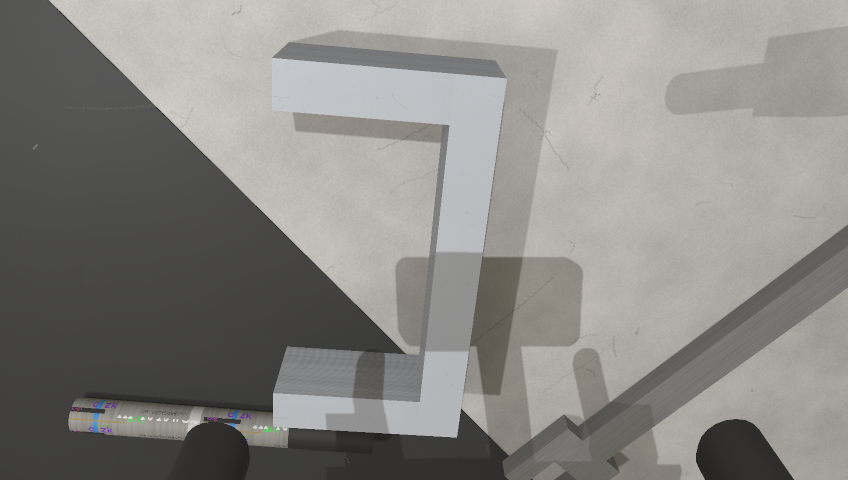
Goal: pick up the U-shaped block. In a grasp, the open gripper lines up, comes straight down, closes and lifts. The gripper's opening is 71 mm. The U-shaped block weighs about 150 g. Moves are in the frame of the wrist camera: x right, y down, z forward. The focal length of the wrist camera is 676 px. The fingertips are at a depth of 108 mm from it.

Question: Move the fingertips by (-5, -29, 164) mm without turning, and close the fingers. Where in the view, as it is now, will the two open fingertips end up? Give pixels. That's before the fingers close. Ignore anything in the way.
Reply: (342, 249) and (519, 248)

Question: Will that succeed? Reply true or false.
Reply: true

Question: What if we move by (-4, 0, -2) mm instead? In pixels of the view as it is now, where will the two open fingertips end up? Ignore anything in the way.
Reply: (225, 449) and (676, 447)
